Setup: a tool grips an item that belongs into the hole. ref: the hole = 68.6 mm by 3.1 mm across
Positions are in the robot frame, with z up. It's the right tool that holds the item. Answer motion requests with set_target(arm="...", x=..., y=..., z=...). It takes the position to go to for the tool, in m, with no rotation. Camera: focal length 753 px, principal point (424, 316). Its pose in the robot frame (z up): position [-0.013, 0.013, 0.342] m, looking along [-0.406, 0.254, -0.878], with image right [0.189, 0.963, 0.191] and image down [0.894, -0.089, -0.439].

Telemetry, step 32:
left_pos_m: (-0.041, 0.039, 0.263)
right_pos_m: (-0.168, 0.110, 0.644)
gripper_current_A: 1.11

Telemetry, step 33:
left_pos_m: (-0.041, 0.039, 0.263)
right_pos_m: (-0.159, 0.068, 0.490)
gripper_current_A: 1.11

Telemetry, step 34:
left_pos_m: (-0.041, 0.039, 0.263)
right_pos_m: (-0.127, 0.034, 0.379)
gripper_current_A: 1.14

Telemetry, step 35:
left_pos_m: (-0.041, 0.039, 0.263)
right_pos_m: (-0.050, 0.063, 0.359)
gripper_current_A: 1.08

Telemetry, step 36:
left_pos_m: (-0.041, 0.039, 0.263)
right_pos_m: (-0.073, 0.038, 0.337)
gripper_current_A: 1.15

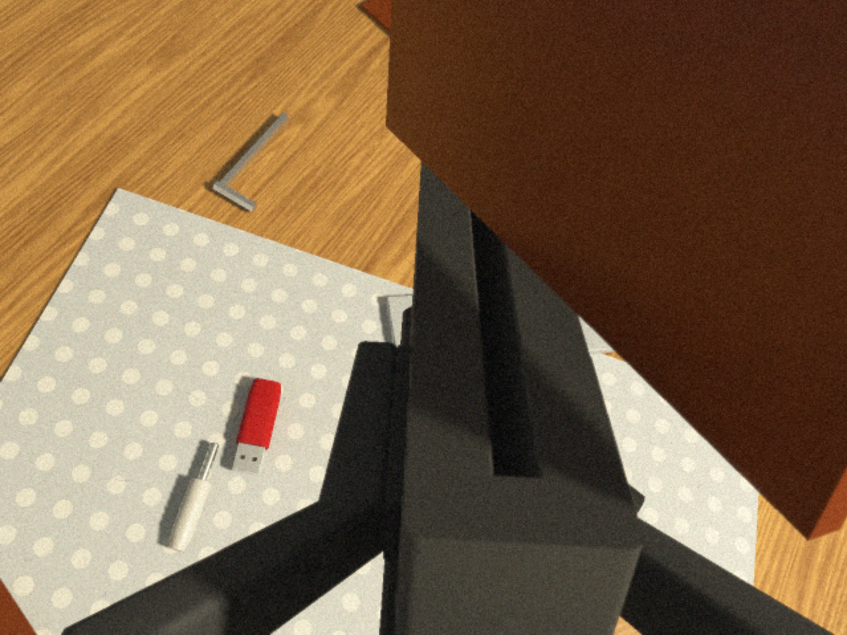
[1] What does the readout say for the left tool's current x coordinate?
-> -0.041 m
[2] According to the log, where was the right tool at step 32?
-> (-0.168, 0.110, 0.644)
